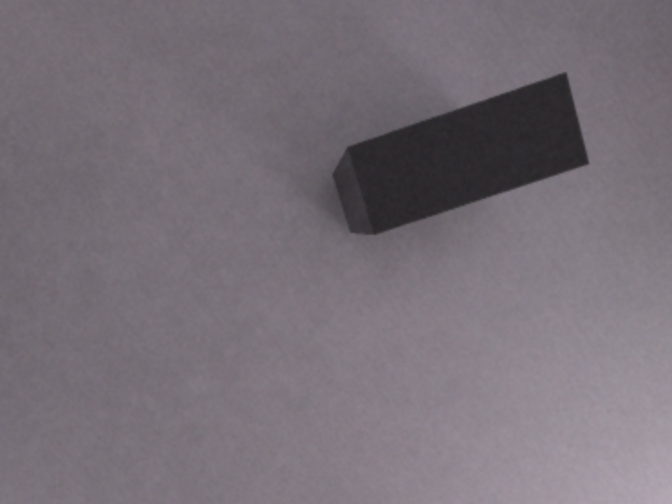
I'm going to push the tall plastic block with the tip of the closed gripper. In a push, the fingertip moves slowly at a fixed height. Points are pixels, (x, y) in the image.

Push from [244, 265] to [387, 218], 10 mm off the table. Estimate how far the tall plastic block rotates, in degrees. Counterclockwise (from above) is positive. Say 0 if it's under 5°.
18
